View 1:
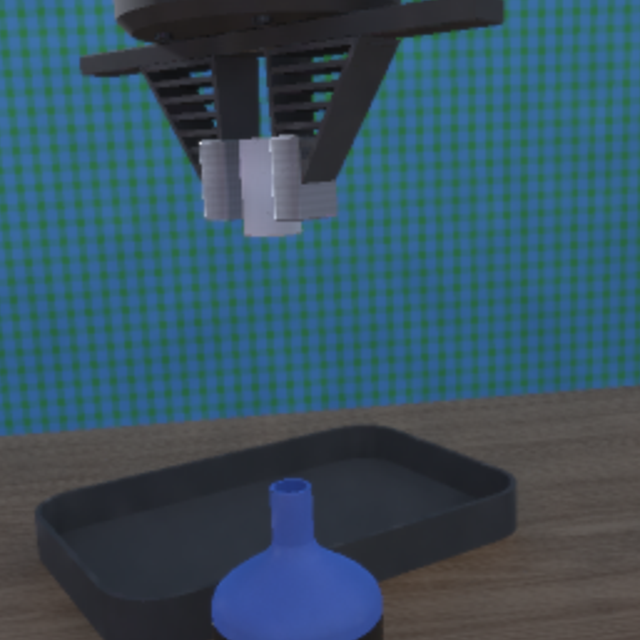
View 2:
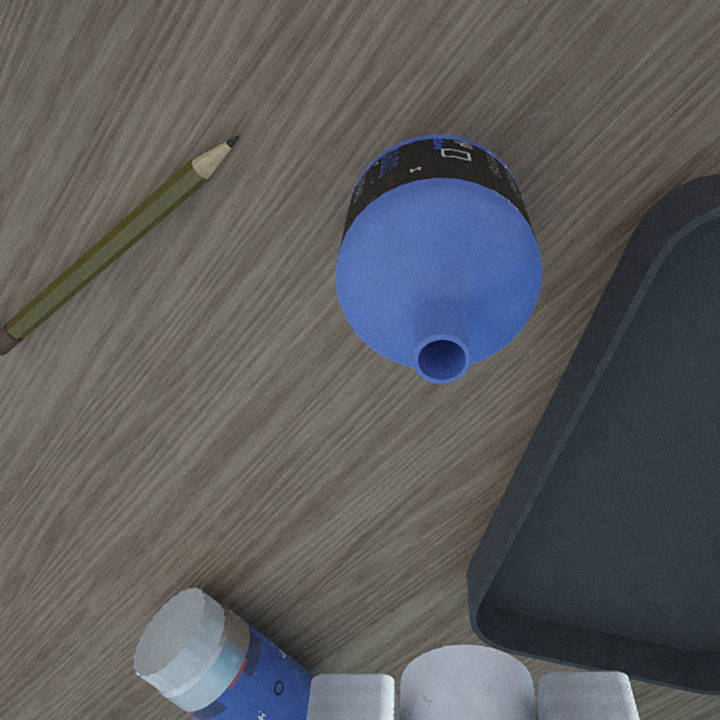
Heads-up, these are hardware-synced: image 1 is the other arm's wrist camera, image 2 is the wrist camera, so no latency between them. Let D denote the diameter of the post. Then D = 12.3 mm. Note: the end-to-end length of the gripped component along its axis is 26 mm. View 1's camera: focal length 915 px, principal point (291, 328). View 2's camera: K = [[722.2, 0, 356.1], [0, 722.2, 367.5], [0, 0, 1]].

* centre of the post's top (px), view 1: (290, 486)
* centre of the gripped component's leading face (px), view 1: (273, 234)
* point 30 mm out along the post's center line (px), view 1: (285, 387)
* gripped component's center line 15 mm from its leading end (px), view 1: (270, 179)
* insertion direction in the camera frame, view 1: [0.05, 0.98, 0.19]
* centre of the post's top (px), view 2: (441, 360)
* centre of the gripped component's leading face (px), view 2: (465, 683)
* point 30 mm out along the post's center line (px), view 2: (447, 453)
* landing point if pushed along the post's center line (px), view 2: (445, 357)
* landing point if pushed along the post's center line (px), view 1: (287, 486)
